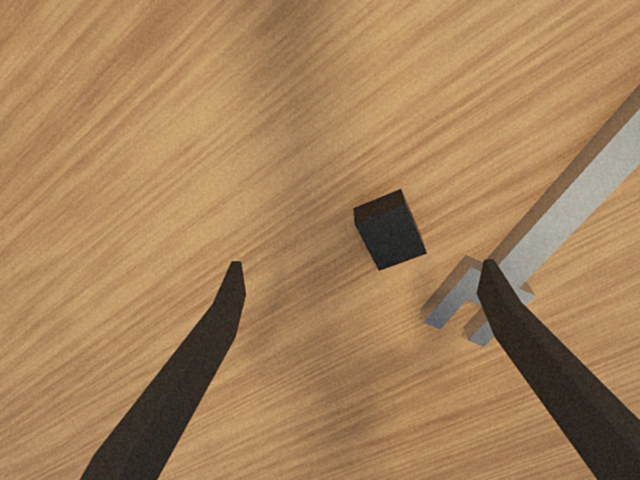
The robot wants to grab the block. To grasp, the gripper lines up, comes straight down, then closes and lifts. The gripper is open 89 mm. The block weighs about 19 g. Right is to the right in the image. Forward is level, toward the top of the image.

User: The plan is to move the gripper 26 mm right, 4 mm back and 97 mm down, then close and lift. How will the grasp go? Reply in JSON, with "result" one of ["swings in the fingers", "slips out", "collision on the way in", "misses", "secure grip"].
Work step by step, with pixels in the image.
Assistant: Open fingertips: (319, 177) and (478, 175)
Their height above the table: 6 mm
Way in: clear.
Between the pads: nothing. They close 2 mm to the side of it.
Answer: {"result": "misses"}
